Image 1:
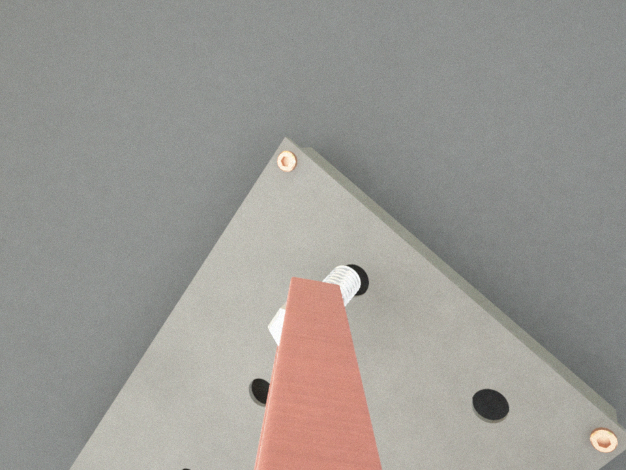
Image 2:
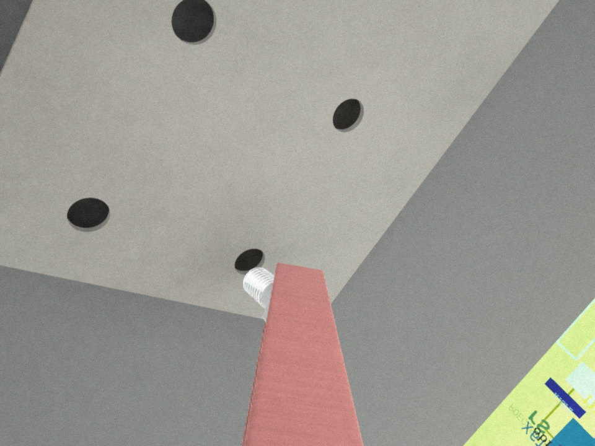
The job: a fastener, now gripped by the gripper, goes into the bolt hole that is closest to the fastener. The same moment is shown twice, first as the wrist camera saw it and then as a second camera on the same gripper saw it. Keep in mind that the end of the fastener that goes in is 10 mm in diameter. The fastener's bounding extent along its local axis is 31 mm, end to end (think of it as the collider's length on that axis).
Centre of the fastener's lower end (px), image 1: (346, 278)
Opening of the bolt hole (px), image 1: (352, 280)
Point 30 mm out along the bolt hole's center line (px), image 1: (312, 308)
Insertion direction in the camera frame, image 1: [0.43, -0.17, 0.89]
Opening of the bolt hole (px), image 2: (250, 261)
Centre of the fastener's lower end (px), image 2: (256, 280)
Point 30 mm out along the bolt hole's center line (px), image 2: (286, 323)
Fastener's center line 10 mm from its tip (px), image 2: (269, 292)
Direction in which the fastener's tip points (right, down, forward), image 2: [-0.49, -0.26, 0.83]
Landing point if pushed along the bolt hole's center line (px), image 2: (248, 267)
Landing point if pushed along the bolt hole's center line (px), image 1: (354, 273)

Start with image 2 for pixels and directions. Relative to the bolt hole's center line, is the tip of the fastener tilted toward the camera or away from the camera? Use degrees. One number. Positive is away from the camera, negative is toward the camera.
+15

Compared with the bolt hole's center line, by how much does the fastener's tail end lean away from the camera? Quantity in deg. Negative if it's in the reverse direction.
-15

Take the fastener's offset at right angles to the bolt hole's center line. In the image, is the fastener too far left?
Yes

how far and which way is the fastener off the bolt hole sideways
1.4 mm left

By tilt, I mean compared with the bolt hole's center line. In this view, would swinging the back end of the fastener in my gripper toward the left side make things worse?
No

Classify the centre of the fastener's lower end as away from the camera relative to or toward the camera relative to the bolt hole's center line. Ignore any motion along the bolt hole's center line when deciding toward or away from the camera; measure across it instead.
Away

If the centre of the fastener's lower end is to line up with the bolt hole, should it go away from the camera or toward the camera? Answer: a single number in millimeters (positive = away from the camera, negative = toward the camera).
-2.2

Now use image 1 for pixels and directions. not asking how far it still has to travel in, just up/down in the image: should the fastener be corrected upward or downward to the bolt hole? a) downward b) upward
a

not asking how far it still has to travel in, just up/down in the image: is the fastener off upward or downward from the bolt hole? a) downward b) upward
b
